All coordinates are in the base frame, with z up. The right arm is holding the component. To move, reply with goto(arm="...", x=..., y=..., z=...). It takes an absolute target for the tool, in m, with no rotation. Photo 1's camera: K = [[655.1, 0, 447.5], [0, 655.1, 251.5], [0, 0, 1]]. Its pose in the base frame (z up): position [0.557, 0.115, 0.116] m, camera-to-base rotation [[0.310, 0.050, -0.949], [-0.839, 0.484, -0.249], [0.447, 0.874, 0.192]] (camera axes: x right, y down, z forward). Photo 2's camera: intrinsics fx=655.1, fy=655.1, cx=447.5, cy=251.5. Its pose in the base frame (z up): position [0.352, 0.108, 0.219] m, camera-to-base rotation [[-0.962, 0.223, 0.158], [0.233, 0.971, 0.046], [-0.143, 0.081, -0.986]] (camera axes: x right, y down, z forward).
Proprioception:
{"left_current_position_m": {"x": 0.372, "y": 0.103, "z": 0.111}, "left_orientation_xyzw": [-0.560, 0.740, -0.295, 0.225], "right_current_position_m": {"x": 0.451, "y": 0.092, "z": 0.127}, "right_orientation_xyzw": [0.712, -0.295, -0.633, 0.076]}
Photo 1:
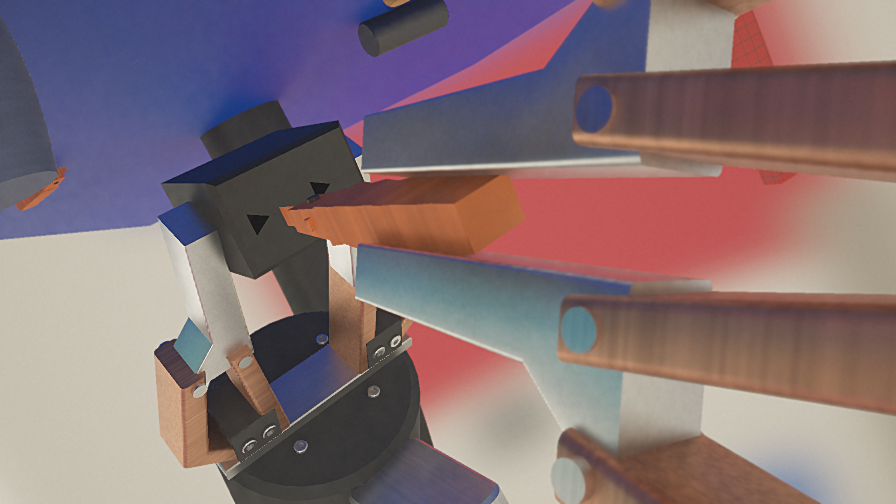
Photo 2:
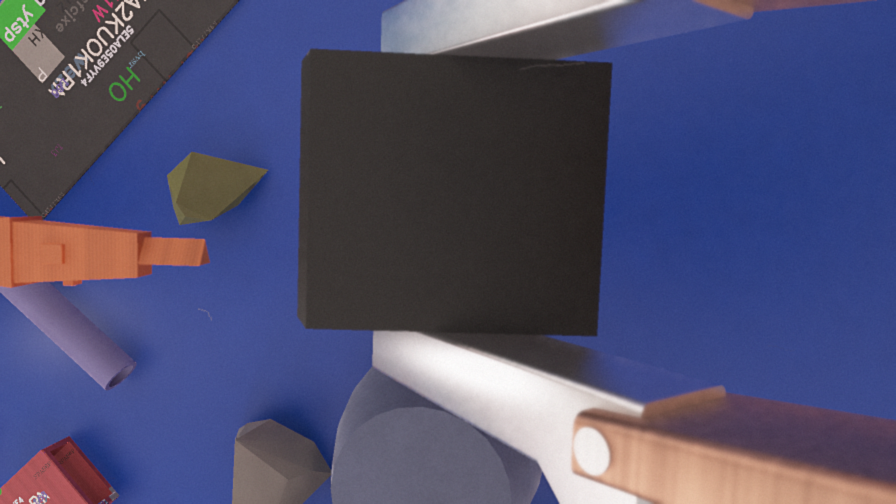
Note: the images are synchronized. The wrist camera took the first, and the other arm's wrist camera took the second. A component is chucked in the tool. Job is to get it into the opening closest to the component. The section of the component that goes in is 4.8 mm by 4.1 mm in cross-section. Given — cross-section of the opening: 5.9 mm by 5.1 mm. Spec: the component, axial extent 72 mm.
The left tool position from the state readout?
{"x": 0.372, "y": 0.103, "z": 0.111}
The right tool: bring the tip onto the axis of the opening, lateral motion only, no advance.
goto(arm="right", x=0.451, y=0.094, z=0.129)
